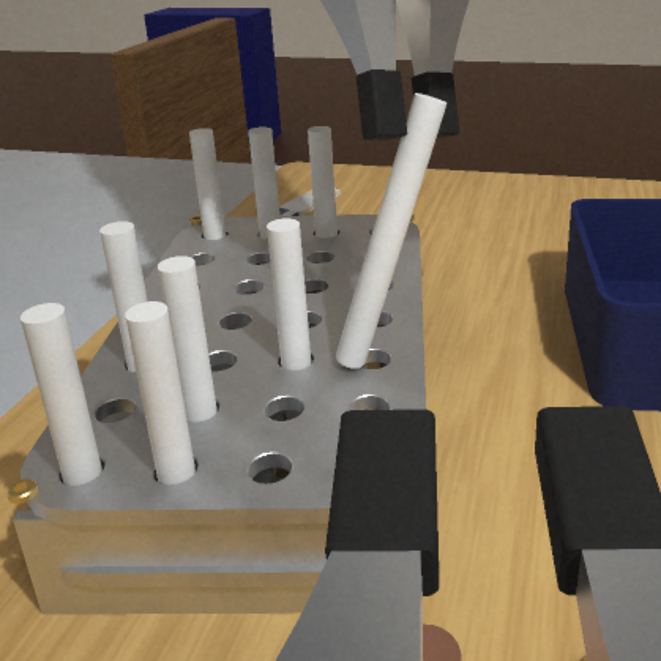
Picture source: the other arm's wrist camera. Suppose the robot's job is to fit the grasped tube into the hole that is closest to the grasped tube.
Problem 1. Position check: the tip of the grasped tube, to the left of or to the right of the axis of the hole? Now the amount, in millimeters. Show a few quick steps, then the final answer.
Lower end at (349, 361), hole at (373, 358)
Gap along the axis ≈ 1.5 mm
Pushed straight in, it lands at (349, 365)
Its miss has a component of 23.6 px to the left
Scale that way ≈ 3.31 px/mm
Offset = 23.6 / 3.31 = 7.1 mm
Answer: Left, 7.1 mm
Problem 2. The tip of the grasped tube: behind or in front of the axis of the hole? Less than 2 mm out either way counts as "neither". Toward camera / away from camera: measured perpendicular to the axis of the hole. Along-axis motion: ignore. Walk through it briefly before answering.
Lower end at (349, 361), hole at (373, 358)
Gap along the axis ≈ 1.5 mm
Pushed straight in, it lands at (349, 365)
Its miss has a component of 5.5 px toward the viewer
Scale that way ≈ 1.87 px/mm
Offset = 5.5 / 1.87 = 2.9 mm
Answer: In front
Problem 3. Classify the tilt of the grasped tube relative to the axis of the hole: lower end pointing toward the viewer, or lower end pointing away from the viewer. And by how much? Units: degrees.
Toward, 6°
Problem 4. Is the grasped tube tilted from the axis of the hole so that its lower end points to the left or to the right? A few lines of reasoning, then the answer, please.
Lower end at (349, 361)
50 mm back along its center line: (397, 207)
If it were straight, that would be at (340, 207)
The difference has a component of 57.2 px to the right
At about 3.61 px/mm, that's 57.2 / 3.61 = 15.8 mm
Its tail end leans asin(15.8 / 50) = 18° that way, so its lower end points to the left
Answer: Left
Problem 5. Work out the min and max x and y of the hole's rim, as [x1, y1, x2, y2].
[355, 348, 390, 368]
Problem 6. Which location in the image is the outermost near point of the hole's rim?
(374, 368)
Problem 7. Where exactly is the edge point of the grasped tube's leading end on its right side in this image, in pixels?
(362, 364)
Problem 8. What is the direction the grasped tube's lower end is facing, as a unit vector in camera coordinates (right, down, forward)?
[-0.28, 0.92, 0.28]
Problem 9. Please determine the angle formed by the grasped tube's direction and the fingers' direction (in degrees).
28°
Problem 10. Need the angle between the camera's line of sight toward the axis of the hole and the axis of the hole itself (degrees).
56°
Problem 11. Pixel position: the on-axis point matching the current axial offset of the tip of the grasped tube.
(373, 354)
